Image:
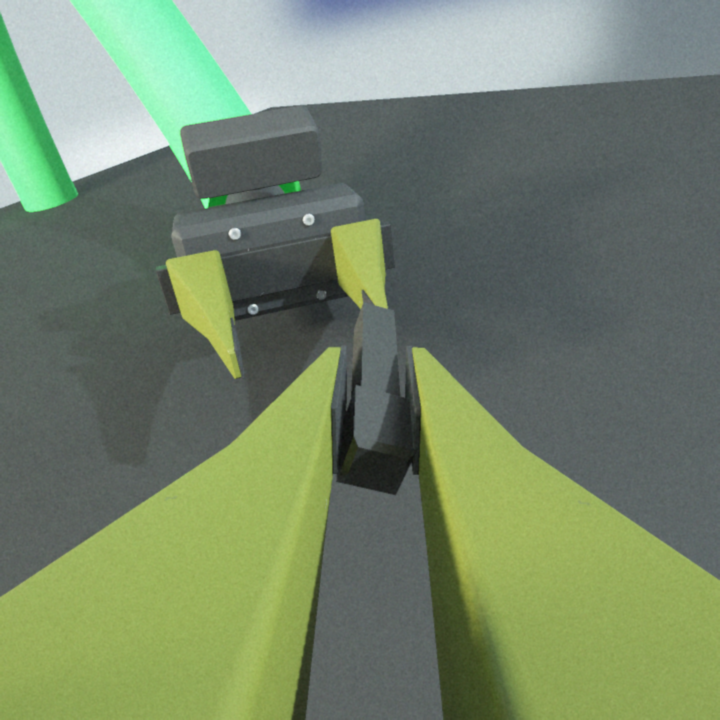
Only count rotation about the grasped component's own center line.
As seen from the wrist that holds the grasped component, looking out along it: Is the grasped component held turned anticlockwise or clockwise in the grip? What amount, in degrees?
Clockwise, 17°
